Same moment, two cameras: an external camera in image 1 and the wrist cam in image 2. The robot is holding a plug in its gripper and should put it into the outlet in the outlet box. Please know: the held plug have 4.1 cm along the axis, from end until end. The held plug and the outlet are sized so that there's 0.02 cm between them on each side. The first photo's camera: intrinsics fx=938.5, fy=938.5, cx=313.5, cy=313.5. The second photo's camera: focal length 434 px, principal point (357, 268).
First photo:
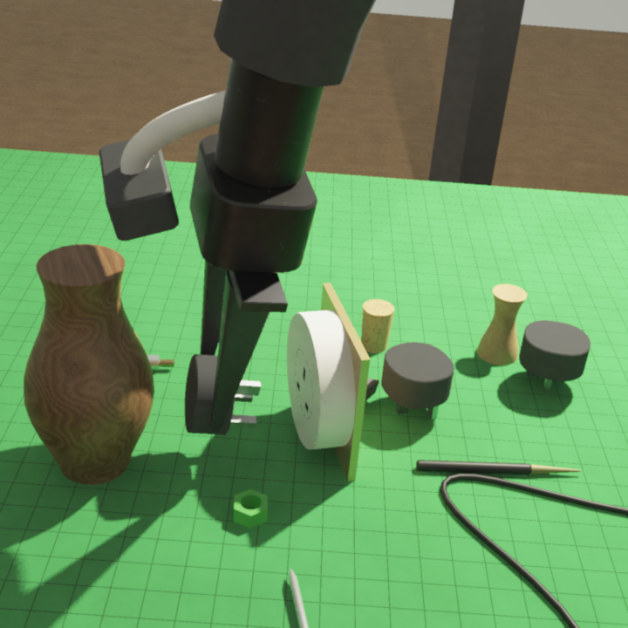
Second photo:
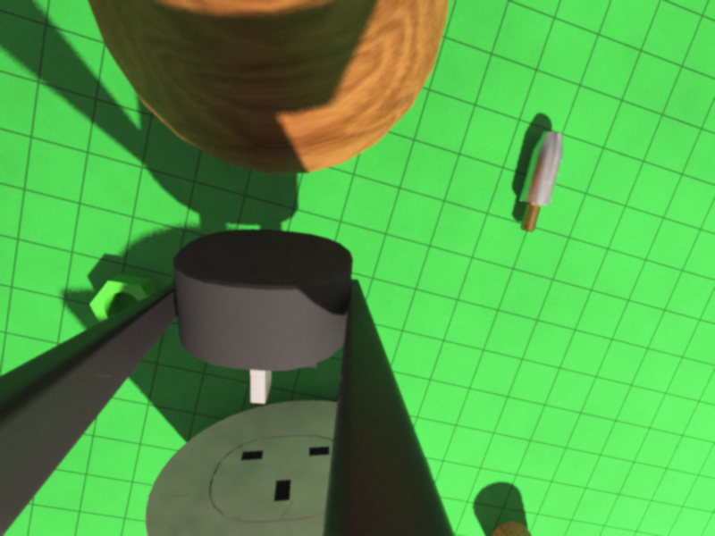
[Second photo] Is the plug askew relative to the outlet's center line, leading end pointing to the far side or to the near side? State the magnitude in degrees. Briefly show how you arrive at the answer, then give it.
Leading end at (267, 379)
30 mm back along its center line: (267, 289)
If it were straight, that would be at (262, 284)
The difference has a component of 4.4 px to the near side
At about 0.93 px/mm, that's 4.4 / 0.93 = 4.7 mm
Its tail end leans asin(4.7 / 30) = 9° that way, so its leading end points to the far side
So: far side, 9°

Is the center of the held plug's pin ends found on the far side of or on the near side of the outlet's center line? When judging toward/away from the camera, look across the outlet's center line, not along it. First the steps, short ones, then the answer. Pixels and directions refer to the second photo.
The second photo: leading end at (267, 379), outlet at (284, 472)
The first photo: leading end at (257, 397), outlet at (303, 383)
Let g be the gap along the axis, d the offset away from the second photo's camera, and s the offset to the right in the second photo
s ≈ -3.8 mm
In the second photo it looks 26.3 mm out along the axis: 0.79 g + 0.61 d + 0.01 s = 26.3
In the first photo it looks 5.8 mm across the axis (down is positive): 0.86 d - 0.52 s = 5.8
Solving: g = 29.9 mm, d = 4.4 mm
So: far side

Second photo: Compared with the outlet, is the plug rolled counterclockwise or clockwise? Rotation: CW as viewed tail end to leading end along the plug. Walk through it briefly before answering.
Across its leading end, its midline runs from (220, 375) to (313, 383)
Matched to the outlet, that would run from (219, 379) to (313, 380)
So it's rolled about 7° clockwise
So: clockwise

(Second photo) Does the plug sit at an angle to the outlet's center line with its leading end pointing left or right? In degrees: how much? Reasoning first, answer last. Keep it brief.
Leading end at (267, 379)
30 mm back along its center line: (267, 289)
If it were straight, that would be at (262, 284)
The difference has a component of 5.4 px right
At about 3.61 px/mm, that's 5.4 / 3.61 = 1.5 mm
Its tail end leans asin(1.5 / 30) = 3° that way, so its leading end points left
So: left, 3°
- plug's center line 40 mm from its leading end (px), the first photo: (191, 393)
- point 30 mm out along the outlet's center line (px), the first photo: (255, 388)
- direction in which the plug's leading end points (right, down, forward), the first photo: [0.96, 0.09, 0.27]
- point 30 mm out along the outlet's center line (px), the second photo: (280, 384)
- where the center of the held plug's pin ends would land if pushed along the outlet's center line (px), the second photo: (271, 464)
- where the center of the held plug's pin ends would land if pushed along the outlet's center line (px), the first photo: (304, 393)
